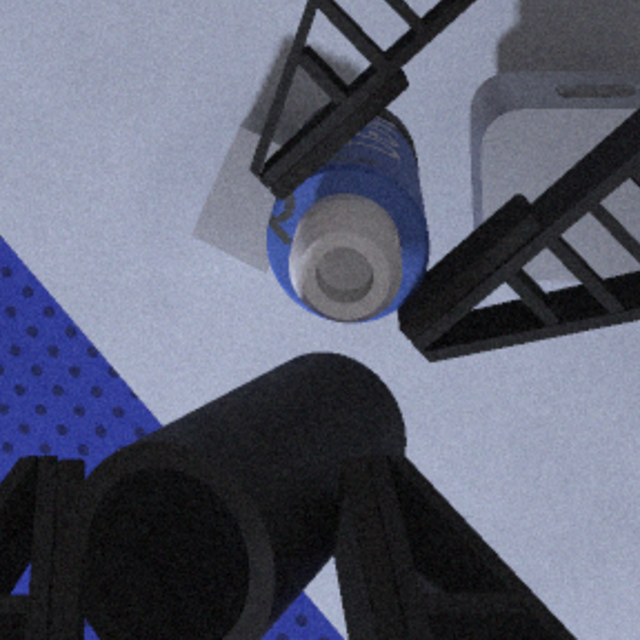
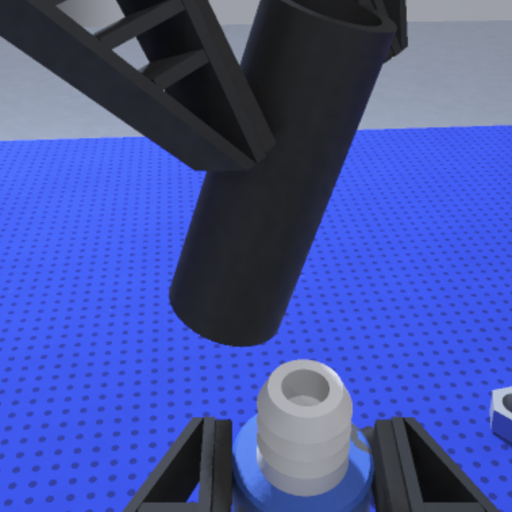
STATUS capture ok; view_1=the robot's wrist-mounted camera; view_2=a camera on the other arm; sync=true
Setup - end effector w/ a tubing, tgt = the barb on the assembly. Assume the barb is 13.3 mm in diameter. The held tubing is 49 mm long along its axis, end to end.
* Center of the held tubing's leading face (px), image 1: [329, 431]
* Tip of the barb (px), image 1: [344, 275]
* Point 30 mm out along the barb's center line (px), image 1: [336, 373]
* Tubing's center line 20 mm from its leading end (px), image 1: [277, 472]
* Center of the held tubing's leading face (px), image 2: [224, 306]
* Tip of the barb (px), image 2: [305, 387]
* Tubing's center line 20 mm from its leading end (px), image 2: [264, 195]
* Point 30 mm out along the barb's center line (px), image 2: [313, 198]
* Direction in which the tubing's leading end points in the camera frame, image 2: [-0.29, 0.89, 0.36]
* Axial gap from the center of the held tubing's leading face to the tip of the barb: 3 mm
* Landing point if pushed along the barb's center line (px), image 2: [225, 321]
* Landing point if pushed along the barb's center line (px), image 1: [330, 420]
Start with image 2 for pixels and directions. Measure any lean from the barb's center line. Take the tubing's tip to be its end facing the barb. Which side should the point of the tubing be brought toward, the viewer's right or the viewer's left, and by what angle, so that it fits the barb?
The viewer's right, 17°
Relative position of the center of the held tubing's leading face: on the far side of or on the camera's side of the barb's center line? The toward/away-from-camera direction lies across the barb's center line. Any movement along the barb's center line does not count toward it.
Far side
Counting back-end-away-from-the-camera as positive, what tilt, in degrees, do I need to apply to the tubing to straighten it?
-2 degrees
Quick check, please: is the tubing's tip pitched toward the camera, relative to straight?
Yes
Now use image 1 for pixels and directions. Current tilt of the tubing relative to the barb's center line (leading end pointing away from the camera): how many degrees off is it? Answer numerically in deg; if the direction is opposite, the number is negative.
10
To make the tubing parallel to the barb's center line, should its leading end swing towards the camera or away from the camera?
Towards
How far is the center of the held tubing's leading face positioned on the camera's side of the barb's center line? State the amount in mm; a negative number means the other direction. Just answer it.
-17
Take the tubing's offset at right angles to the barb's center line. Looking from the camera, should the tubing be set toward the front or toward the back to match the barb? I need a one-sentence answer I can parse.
It should be set toward the front.
